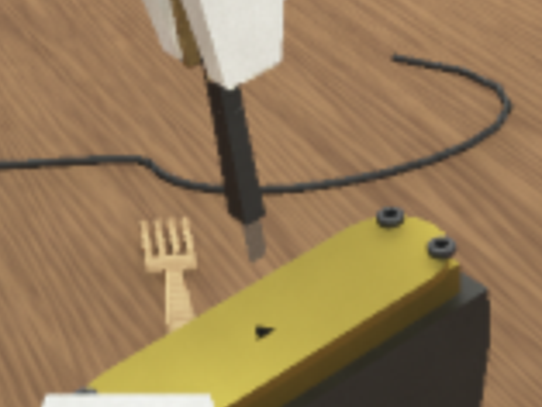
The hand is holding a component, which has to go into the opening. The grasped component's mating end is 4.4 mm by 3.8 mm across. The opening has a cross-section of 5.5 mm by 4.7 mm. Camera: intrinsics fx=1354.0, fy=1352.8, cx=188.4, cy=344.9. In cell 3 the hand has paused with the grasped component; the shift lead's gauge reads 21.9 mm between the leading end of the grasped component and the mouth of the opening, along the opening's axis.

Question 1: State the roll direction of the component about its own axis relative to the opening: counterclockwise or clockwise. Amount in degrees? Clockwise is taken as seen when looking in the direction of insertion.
Can't tell exactly from this view: probably between 27° clockwise and 35° counterclockwise. A closer look or another angle would help.
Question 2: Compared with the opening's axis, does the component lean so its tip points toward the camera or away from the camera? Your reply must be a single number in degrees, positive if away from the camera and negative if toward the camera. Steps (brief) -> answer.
If it were straight, the component would be seen about 53° from end-on
It's seen about 53° from end-on
Its back end leans 53 - 53 = 0°
So: 0
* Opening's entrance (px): (263, 331)
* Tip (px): (255, 258)
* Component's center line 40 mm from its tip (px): (224, 91)
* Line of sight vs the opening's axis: 50°
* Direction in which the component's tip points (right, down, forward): [0.18, 0.74, 0.64]
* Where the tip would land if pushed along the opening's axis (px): (269, 337)
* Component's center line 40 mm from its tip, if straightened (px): (223, 92)
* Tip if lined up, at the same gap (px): (248, 253)
